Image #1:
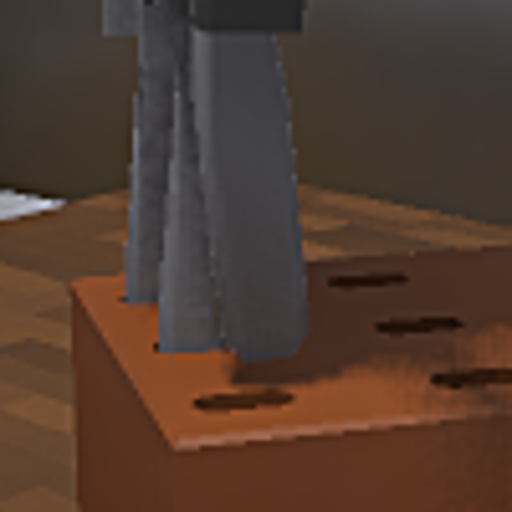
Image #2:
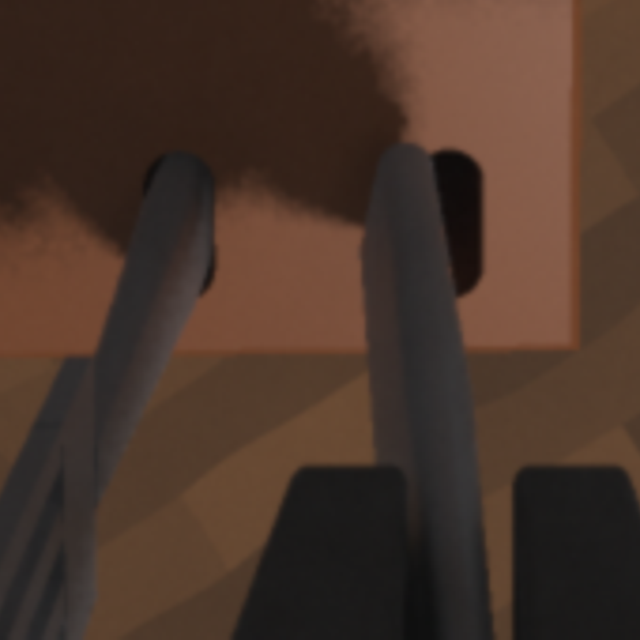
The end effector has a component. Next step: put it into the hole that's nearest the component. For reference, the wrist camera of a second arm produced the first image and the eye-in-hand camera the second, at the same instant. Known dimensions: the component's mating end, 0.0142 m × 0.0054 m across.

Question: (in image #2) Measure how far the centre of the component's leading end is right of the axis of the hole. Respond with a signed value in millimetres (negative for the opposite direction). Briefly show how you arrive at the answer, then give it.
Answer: Leading end at [393, 189], hole at [449, 224]
Gap along the axis ≈ 5.0 mm
Pushed straight in, it lands at [394, 172]
Its miss has a component of 54.2 px left
Scale that way ≈ 9.54 px/mm
Offset = 54.2 / 9.54 = 5.7 mm
Final answer: -5.7

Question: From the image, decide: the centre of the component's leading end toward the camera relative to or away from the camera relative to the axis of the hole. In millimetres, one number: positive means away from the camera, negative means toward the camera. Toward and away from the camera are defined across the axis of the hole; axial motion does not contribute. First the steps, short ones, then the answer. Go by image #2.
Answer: Image #2: leading end at [393, 189], hole at [449, 224]
Image #1: leading end at [268, 356], hole at [244, 400]
Let g be the gap along the axis, d the offset away from image #2's camera, and s the offset to the right in image #2
s ≈ -5.7 mm
In image #2 it looks -3.7 mm out along the axis: 0.36 g + 0.93 d + 0.04 s = -3.7
In image #1 it looks 7.1 mm out along the axis: 0.94 g - 0.09 d - 0.34 s = 7.1
Solving: g = 5.0 mm, d = -5.6 mm
Final answer: -5.6

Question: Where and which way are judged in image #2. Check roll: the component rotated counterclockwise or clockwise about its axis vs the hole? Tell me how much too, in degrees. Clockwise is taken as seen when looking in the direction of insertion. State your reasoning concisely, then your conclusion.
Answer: Across its leading end, its midline runs from [378, 187] to [409, 191]
Matched to the hole, that would run from [377, 190] to [409, 188]
So it's rolled about 12° clockwise
Final answer: 12 degrees clockwise

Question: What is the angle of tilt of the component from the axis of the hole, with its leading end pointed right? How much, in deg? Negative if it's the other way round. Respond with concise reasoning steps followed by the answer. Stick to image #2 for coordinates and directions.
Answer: Leading end at [393, 189]
50 mm back along its center line: [434, 525]
If it were straight, that would be at [382, 446]
The difference has a component of 51.1 px right
At about 14.23 px/mm, that's 51.1 / 14.23 = 3.6 mm
Its back end leans asin(3.6 / 50) = 4° that way, so its leading end points left
Final answer: -4

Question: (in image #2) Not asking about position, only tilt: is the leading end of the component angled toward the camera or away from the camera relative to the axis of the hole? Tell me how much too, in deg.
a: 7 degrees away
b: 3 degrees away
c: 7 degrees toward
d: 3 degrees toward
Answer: c
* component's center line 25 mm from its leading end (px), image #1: [252, 208]
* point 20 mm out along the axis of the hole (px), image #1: [243, 278]
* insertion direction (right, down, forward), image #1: [-0.01, 0.94, 0.33]
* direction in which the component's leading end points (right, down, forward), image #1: [0.08, 0.90, 0.43]
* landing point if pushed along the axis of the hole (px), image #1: [268, 385]

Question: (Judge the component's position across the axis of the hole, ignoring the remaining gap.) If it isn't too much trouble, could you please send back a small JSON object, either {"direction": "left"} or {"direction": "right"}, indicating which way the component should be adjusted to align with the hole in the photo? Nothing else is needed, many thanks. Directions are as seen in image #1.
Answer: {"direction": "left"}

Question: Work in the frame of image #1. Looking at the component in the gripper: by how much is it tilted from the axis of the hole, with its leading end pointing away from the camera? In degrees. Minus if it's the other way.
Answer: 6
